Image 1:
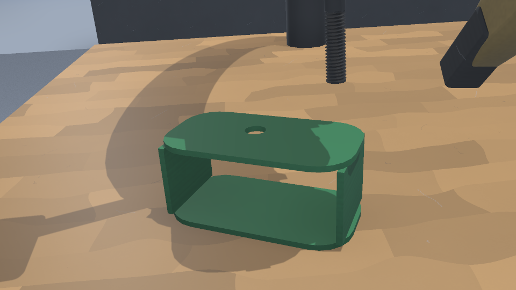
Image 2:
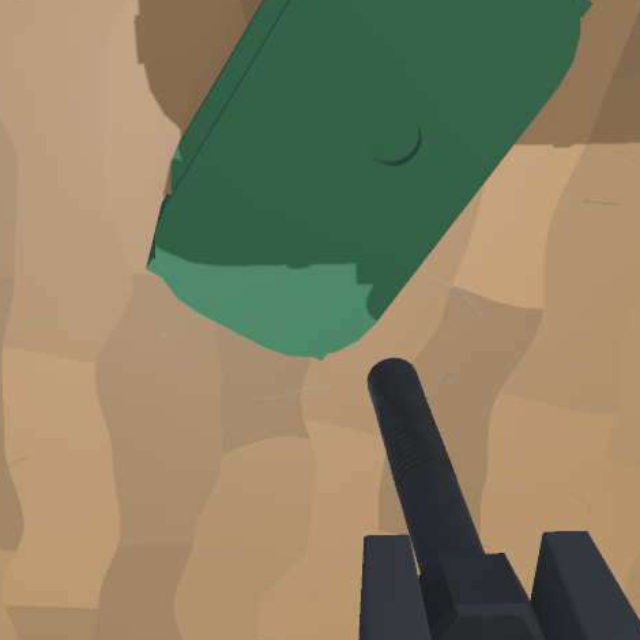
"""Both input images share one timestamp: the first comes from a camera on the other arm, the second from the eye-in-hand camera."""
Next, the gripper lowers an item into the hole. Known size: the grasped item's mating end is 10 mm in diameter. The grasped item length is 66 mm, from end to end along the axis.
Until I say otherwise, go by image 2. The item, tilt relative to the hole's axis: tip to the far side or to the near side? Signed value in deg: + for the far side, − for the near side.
0

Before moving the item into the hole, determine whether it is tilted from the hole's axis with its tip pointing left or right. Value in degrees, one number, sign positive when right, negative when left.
-2

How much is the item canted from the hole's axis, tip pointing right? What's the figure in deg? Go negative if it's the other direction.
-2

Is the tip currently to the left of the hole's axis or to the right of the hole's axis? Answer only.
Left

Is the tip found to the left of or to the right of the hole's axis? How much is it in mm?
Left, 14 mm

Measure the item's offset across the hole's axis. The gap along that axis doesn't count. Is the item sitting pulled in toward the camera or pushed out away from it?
Pushed out away from the camera, 38 mm.

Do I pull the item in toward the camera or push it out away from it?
Pull it in toward the camera, 38 mm.
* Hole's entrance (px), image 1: (255, 130)
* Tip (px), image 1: (336, 81)
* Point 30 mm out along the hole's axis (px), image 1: (251, 70)
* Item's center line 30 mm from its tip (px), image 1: (335, 18)
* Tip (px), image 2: (391, 378)
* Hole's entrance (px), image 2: (394, 139)
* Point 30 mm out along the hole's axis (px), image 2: (420, 198)
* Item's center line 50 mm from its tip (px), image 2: (453, 565)
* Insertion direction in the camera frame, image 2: [-0.03, -0.49, 0.87]
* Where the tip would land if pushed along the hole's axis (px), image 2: (378, 324)
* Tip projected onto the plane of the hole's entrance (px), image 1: (335, 121)

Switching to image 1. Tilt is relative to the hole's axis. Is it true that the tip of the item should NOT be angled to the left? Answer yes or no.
no

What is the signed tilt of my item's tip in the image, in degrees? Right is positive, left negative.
2°

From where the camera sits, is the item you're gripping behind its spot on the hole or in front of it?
Behind
